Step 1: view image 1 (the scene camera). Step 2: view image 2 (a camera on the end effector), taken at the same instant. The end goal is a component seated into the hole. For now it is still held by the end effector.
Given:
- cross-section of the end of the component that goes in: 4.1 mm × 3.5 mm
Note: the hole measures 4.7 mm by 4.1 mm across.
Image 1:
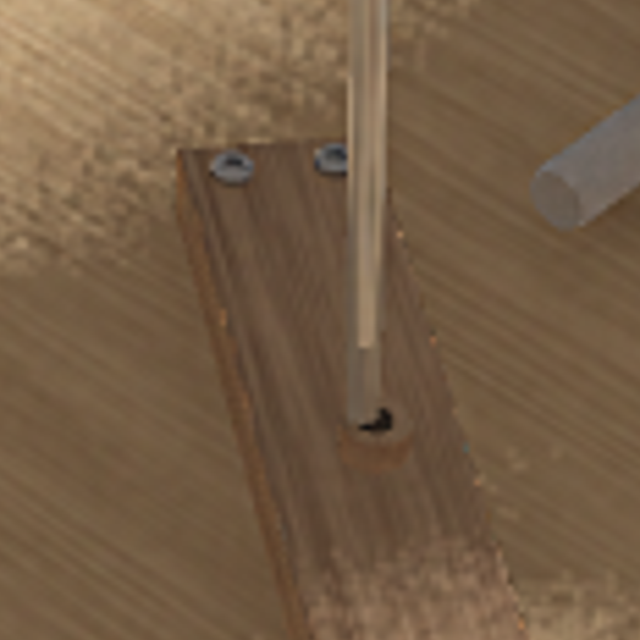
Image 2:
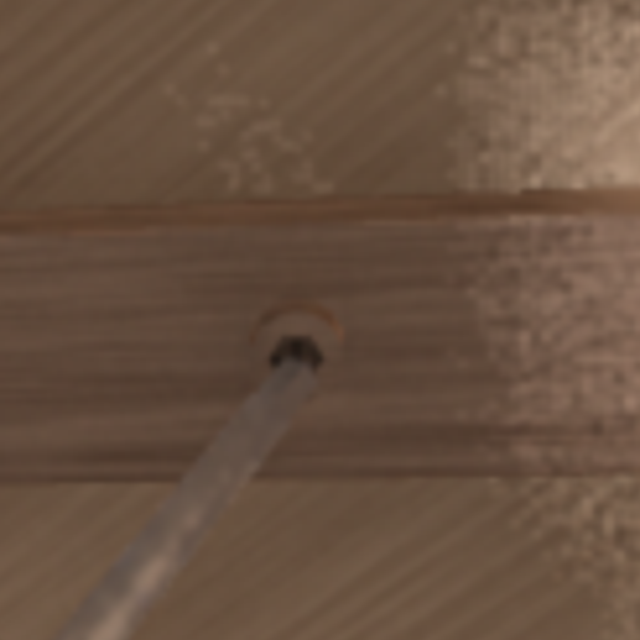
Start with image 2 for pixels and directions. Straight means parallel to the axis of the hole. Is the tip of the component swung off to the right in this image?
Yes.

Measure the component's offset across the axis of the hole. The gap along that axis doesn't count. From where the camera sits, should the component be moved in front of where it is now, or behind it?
in front

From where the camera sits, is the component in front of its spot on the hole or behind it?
behind
